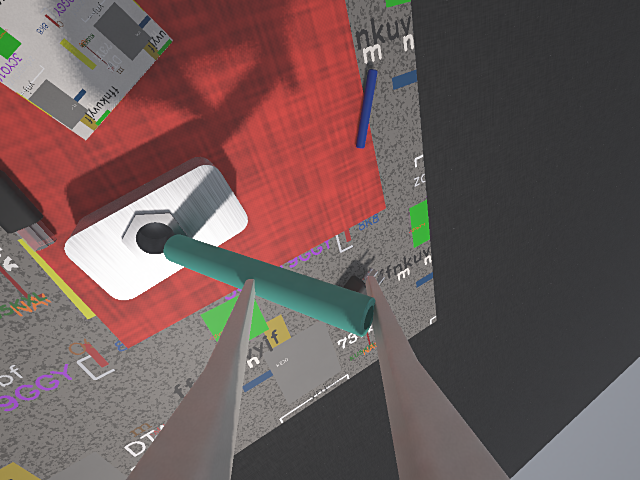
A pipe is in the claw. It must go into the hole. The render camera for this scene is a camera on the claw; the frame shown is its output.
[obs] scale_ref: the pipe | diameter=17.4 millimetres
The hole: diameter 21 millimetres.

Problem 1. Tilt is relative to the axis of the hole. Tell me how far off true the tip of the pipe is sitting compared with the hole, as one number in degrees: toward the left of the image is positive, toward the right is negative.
33°
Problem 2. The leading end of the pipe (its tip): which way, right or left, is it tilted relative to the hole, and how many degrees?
Left, 33°
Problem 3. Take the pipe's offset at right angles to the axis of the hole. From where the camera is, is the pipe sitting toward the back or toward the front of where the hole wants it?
back
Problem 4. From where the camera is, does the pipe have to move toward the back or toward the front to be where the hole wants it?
front
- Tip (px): (176, 248)
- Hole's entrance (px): (155, 238)
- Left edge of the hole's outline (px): (135, 240)
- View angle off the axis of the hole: 21 degrees
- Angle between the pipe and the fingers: 58 degrees
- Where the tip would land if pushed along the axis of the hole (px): (176, 245)
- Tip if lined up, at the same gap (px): (156, 241)
